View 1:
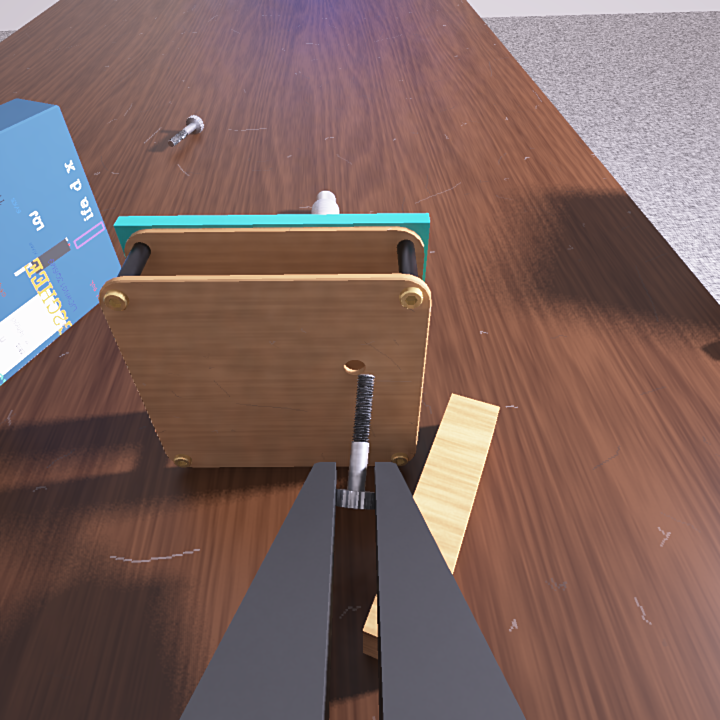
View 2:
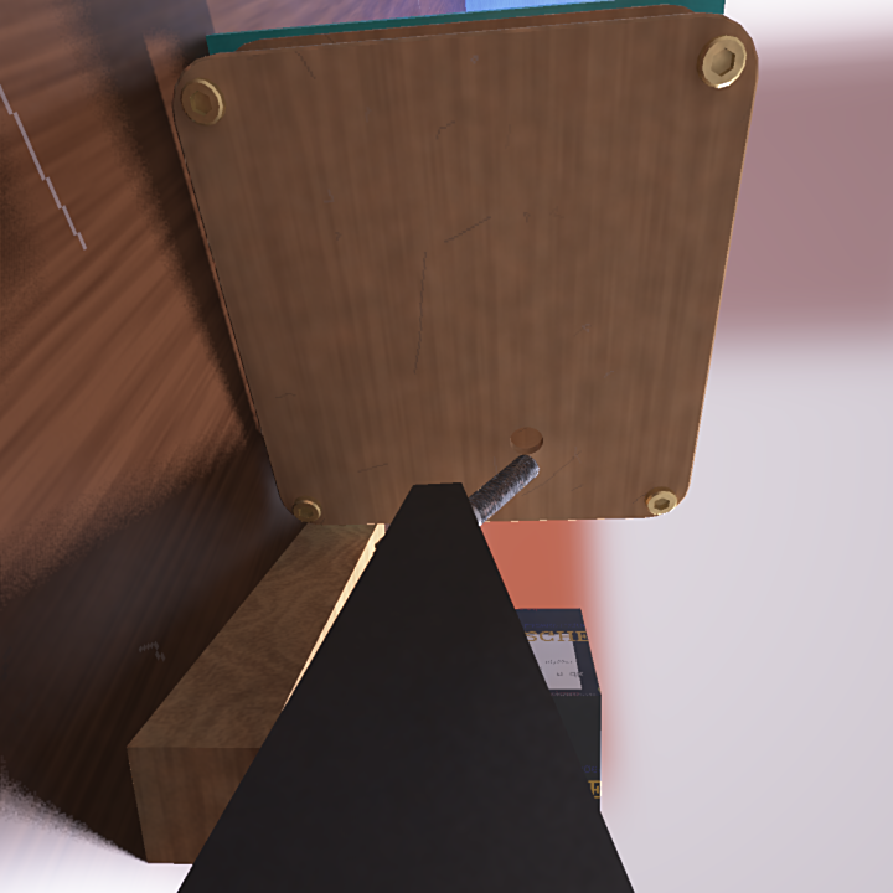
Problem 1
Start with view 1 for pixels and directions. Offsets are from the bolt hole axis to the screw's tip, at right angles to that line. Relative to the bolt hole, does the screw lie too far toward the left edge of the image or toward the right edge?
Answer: It lies too far toward the right edge.

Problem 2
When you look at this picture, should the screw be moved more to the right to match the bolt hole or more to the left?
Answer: left

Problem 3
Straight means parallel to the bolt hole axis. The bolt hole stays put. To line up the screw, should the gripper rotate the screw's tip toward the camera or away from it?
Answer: Rotate the tip 33° away from the camera.

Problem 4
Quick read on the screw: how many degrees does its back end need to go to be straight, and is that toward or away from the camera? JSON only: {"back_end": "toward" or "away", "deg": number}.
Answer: {"back_end": "toward", "deg": 33}

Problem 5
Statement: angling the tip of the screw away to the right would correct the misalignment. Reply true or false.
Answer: false
